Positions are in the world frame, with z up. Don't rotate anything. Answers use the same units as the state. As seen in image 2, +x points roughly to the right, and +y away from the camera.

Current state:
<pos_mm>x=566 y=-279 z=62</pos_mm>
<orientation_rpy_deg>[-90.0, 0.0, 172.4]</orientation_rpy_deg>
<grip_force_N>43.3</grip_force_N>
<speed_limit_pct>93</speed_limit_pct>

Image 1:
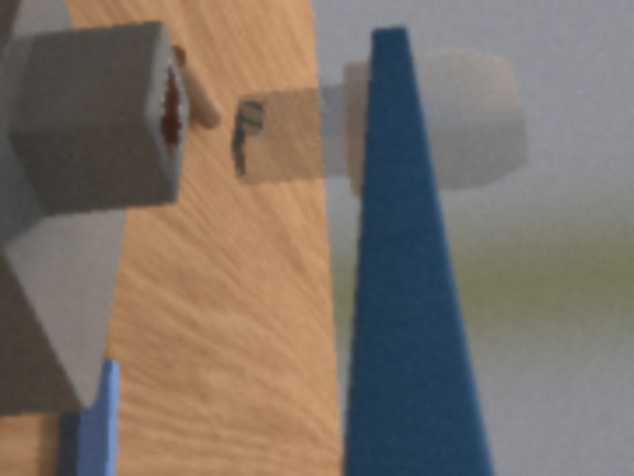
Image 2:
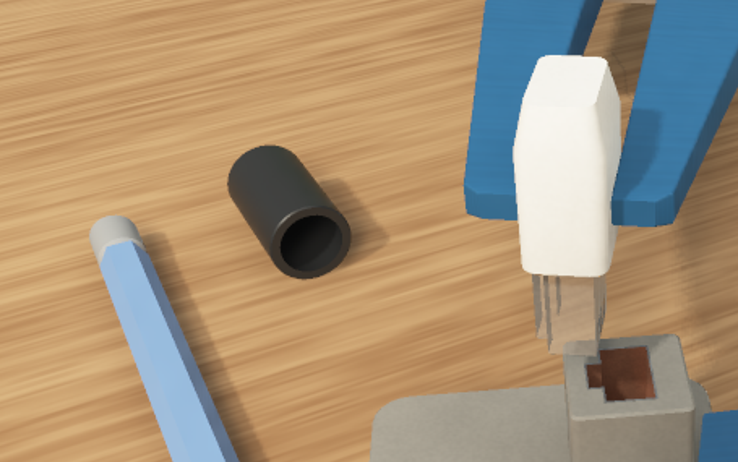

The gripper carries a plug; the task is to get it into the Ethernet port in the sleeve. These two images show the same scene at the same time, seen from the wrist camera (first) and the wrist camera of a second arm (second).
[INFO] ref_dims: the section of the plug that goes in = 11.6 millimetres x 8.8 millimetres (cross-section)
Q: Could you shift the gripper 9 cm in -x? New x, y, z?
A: x=476 y=-279 z=62

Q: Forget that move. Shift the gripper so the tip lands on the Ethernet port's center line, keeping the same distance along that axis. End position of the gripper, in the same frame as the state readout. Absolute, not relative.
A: x=573 y=-279 z=62
